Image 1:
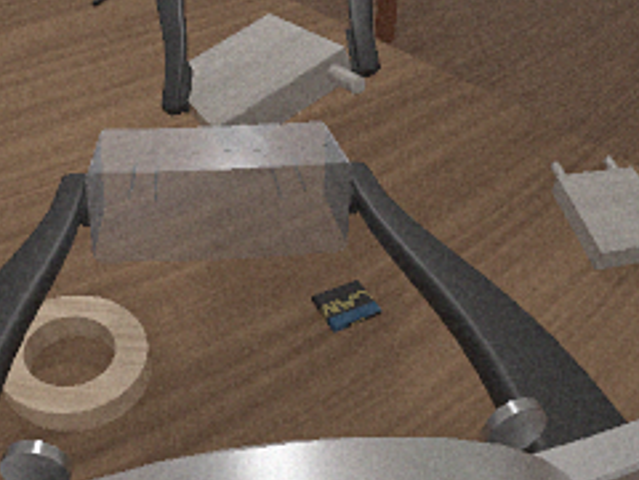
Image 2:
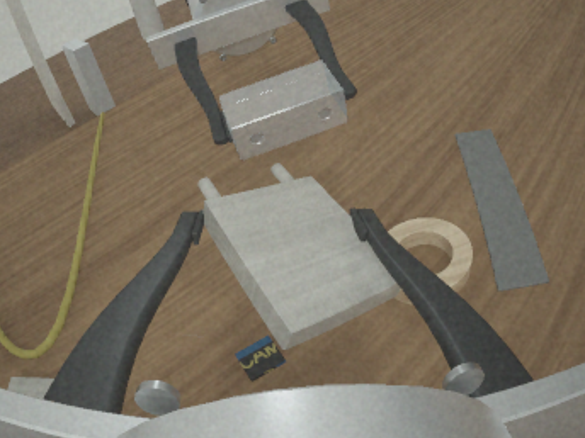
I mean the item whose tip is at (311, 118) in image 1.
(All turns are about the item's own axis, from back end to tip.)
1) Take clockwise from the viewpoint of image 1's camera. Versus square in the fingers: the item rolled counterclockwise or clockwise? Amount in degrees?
Counterclockwise, 10°

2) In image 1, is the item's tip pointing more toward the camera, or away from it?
Toward
